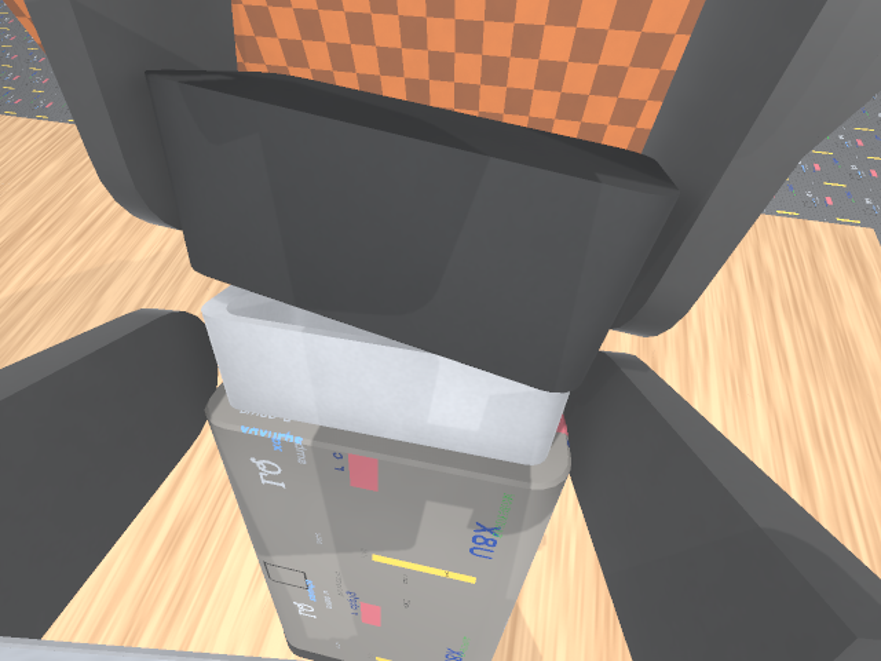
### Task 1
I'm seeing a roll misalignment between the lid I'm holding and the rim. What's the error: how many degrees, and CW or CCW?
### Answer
8.3° CW
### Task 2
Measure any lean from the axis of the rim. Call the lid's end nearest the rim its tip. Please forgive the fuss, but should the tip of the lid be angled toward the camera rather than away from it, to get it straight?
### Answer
Yes
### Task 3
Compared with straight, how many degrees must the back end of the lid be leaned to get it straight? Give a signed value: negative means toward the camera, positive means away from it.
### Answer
+3.0°
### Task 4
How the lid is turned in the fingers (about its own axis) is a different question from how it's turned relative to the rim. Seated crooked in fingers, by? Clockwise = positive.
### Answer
+8.3°
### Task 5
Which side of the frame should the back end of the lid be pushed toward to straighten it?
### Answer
Left
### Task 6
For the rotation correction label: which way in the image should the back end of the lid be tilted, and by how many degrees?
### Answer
Left, 4.7°
